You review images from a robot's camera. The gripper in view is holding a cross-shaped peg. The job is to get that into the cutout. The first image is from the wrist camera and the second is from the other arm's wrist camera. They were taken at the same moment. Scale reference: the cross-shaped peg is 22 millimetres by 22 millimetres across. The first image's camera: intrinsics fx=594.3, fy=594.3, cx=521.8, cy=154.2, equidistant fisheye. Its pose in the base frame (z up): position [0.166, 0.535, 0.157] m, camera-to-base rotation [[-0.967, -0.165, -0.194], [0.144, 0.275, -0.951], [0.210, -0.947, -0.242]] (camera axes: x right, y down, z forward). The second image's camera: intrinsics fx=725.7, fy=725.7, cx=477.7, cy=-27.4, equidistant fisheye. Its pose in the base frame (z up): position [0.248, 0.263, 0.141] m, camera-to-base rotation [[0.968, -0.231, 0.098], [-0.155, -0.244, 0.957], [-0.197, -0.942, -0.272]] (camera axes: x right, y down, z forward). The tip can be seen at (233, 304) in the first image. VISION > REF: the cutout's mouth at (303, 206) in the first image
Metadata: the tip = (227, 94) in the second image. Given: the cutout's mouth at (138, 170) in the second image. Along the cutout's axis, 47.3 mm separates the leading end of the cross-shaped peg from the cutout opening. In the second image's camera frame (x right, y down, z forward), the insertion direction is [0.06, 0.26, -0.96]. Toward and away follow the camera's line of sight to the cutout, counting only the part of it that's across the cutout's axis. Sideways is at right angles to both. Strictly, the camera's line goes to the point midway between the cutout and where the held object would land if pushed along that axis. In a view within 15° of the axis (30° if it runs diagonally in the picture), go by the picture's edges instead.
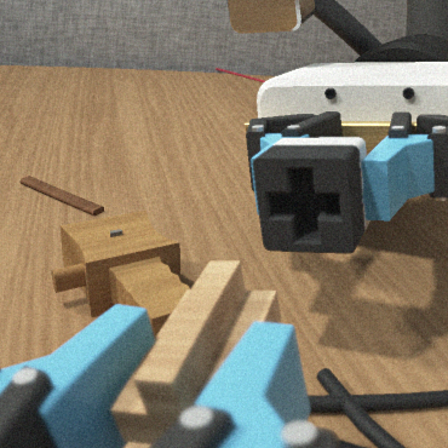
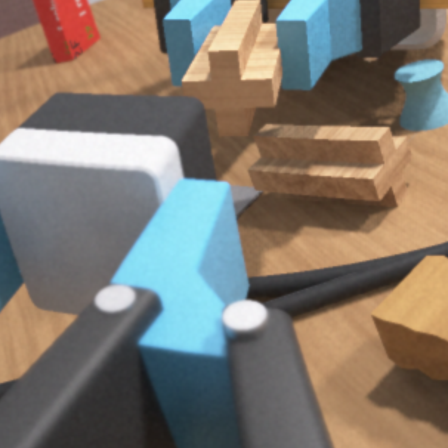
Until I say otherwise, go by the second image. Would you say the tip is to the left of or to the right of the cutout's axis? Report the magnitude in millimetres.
Right, 6.7 mm
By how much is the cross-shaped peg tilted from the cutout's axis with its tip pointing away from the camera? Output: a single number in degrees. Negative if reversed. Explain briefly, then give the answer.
Tip at (227, 94)
30 mm back along its center line: (244, 51)
If it were straight, that would be at (256, 49)
The difference has a component of 8.6 px further from the camera
At about 3.26 px/mm, that's 8.6 / 3.26 = 2.6 mm
Its rear end leans asin(2.6 / 30) = 5° that way, so its tip points nearer to the camera
So: -5
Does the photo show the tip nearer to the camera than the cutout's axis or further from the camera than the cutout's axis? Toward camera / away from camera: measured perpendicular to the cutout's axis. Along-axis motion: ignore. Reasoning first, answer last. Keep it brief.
The second image: tip at (227, 94), cutout at (138, 170)
The first image: tip at (233, 304), cutout at (303, 206)
Let g be the gap along the axis, d the offset away from the second image's camera, and s the offset to the right in the second image
s ≈ 6.7 mm
In the second image it looks 27.3 mm out along the axis: 0.62 g - 0.78 d + 0.03 s = 27.3
In the first image it looks 1.9 mm across the axis (right is positive): 0.99 d - 0.14 s = 1.9
Solving: g = 47.3 mm, d = 2.9 mm
So: Further
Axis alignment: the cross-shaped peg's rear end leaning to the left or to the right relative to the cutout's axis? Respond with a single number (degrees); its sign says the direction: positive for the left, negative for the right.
4
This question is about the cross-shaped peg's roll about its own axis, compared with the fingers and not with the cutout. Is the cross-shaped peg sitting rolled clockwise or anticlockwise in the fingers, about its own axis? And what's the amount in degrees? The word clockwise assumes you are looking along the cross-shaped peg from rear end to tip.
0°
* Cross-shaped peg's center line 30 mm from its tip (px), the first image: (193, 384)
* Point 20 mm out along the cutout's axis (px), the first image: (281, 232)
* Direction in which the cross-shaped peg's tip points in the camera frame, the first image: [-0.16, -0.29, 0.95]
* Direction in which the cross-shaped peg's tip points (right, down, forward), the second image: [0.17, 0.23, -0.96]
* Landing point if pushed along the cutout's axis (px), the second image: (162, 201)
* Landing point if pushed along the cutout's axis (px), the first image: (294, 226)
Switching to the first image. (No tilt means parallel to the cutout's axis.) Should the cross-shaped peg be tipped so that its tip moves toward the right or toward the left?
Its tip should move toward the right.
